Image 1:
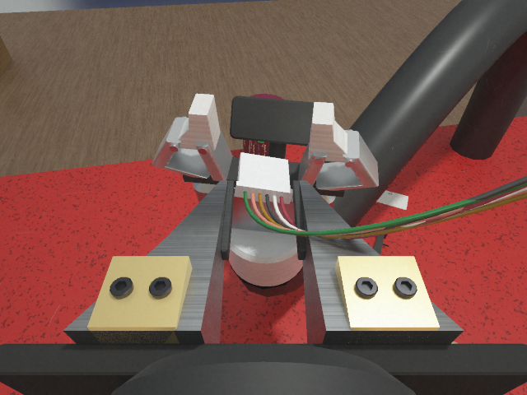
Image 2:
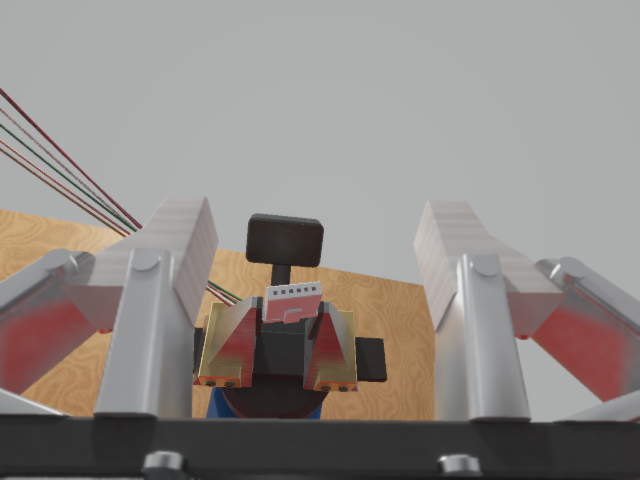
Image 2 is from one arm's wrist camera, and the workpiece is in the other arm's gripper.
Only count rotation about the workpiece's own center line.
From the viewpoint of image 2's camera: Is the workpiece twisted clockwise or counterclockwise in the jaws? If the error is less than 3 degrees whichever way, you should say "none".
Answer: counterclockwise
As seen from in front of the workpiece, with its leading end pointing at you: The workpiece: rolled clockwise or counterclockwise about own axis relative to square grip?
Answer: counterclockwise
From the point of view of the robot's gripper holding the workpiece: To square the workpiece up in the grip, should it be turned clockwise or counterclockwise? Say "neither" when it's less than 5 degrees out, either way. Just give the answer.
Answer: counterclockwise
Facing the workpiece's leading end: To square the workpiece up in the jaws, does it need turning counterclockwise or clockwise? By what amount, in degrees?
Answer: clockwise, 11 degrees
